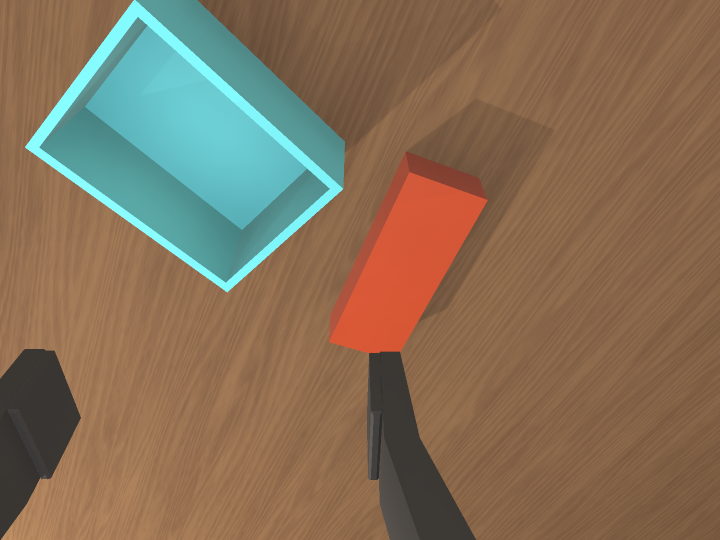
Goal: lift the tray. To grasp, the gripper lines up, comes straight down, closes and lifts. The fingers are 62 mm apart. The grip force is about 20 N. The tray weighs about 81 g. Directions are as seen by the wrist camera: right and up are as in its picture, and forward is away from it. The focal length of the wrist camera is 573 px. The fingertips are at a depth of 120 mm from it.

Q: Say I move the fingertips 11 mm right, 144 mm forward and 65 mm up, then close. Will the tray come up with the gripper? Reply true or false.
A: true

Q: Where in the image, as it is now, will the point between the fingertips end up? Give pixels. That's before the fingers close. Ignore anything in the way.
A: [320, 182]

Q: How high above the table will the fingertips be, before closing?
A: 29 mm

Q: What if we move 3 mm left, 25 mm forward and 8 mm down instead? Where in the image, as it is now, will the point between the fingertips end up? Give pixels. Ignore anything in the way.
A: [231, 398]

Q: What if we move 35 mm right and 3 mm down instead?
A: [387, 401]
